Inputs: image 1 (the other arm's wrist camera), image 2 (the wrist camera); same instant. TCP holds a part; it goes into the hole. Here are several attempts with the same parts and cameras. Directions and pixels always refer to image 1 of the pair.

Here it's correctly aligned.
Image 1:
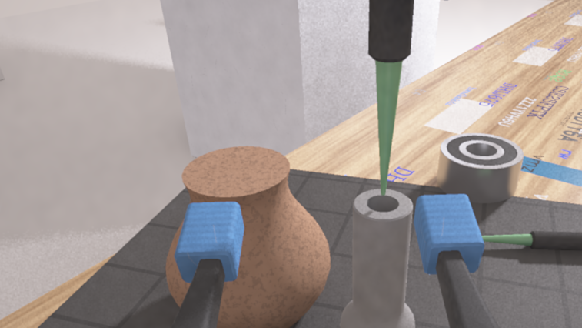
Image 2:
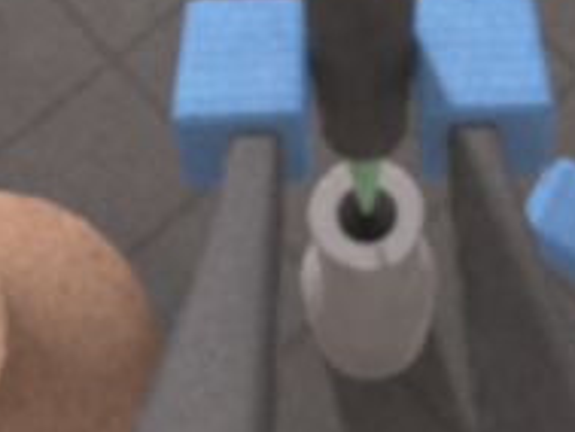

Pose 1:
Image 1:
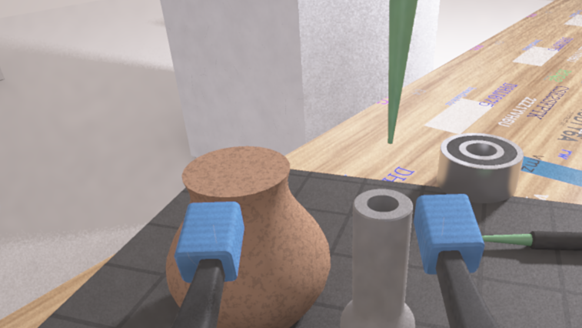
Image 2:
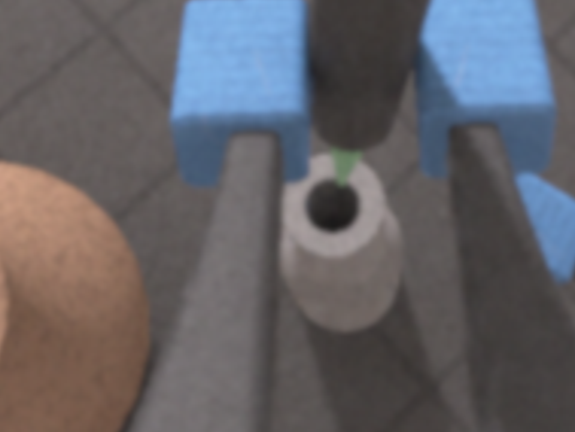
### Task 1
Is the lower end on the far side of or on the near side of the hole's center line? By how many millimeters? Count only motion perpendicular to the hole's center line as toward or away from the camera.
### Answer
near side, 1 mm

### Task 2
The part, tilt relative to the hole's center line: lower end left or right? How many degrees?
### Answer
left, 2°

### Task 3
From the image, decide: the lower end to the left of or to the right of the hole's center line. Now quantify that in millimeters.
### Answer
right, 1 mm

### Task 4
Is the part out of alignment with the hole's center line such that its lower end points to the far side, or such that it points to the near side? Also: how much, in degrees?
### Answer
far side, 2°

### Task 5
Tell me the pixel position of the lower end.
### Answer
(390,142)

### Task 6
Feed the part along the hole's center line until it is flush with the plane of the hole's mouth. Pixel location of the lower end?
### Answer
(387,206)

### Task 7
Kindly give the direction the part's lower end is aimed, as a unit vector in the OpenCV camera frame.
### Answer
[-0.02, 0.80, 0.59]

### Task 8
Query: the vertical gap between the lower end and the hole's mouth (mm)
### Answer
17 mm

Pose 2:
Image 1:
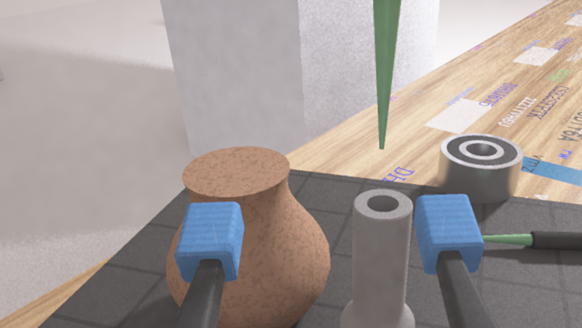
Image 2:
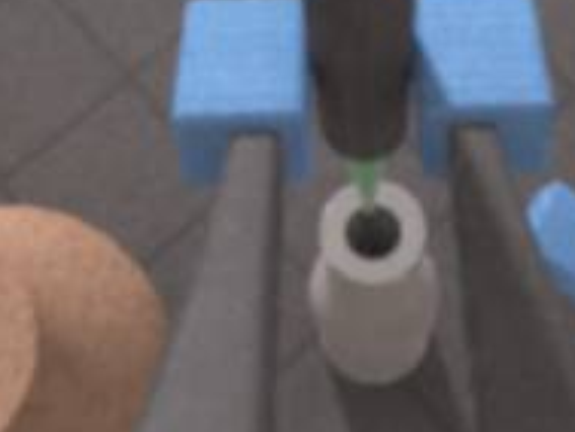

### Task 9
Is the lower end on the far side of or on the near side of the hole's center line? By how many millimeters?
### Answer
0 mm

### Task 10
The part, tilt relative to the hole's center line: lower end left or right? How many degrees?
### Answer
0°

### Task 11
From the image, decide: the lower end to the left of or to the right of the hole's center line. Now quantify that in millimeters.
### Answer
left, 1 mm

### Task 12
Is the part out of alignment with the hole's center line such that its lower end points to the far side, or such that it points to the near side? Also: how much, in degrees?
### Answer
0°

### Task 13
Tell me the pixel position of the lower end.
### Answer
(381,148)

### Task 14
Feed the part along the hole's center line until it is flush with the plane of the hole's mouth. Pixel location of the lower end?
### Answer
(379,203)

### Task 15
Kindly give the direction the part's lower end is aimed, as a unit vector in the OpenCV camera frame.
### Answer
[0.02, 0.83, 0.55]

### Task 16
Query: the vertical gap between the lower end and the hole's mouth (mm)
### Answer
15 mm

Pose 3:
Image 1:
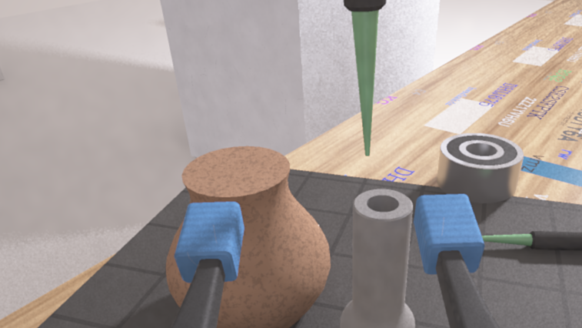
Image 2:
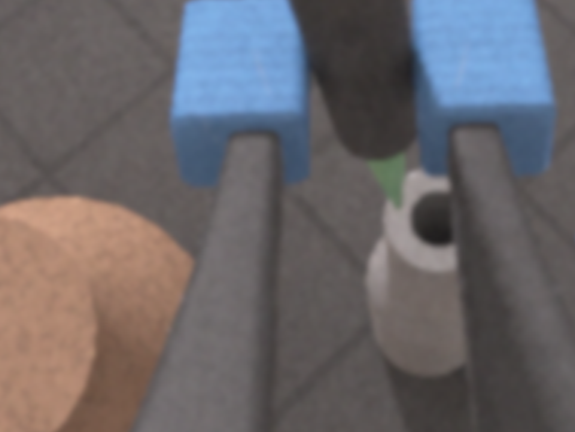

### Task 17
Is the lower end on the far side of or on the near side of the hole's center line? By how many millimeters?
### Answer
far side, 4 mm

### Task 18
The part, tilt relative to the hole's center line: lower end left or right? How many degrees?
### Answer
right, 2°

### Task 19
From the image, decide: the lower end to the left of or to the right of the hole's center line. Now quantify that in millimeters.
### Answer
left, 4 mm

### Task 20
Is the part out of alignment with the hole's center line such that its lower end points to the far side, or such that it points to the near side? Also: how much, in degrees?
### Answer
near side, 2°

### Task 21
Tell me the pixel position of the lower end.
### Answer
(367,155)

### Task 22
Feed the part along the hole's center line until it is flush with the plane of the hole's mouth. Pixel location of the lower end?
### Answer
(366,195)

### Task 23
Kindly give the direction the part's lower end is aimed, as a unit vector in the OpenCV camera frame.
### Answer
[0.05, 0.85, 0.52]

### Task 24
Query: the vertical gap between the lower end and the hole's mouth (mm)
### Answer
11 mm
